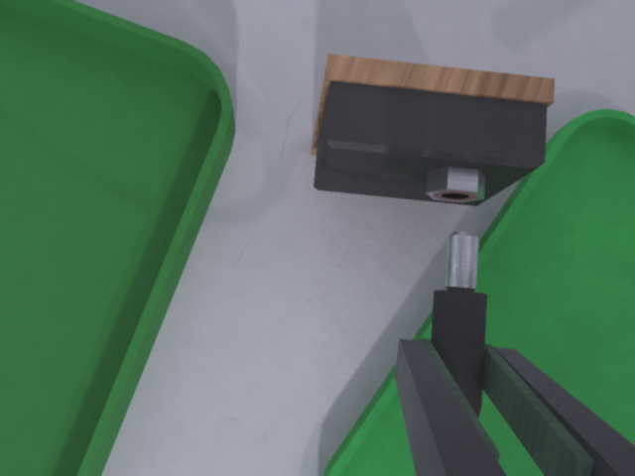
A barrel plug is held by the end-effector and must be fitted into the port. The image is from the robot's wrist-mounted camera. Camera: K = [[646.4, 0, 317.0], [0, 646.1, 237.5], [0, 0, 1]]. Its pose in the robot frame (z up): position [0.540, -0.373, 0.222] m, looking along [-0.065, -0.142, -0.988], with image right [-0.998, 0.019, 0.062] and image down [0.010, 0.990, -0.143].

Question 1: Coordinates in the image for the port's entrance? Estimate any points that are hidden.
[454, 196]
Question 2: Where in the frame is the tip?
[463, 233]
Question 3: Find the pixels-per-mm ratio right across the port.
4.5
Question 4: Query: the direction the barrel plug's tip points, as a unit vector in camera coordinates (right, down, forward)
[0.09, -0.99, 0.14]
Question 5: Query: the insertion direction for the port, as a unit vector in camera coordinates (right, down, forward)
[0.09, -0.99, 0.15]
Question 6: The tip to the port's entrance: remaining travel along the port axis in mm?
12.8 mm
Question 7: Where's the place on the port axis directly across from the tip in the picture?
[451, 252]
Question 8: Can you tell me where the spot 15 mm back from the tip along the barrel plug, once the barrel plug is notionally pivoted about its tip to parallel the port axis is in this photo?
[459, 314]
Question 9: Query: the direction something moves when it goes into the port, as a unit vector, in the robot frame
[-0.11, -0.99, 0.00]
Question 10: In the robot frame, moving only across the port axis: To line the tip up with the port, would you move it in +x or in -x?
-x
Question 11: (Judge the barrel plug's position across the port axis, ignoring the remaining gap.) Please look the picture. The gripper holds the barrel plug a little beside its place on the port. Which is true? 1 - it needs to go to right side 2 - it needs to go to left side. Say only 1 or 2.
2
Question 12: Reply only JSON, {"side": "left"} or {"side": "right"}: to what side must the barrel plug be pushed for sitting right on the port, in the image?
{"side": "left"}
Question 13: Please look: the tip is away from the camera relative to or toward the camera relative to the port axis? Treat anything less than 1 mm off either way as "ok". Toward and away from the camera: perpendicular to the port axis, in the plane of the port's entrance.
Toward
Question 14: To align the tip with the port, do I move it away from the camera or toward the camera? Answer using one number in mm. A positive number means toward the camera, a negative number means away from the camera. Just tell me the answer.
-25.7
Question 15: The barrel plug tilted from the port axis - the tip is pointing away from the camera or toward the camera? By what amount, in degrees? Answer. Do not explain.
0°
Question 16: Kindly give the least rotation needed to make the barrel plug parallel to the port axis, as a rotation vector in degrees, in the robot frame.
[0, 0, 0]
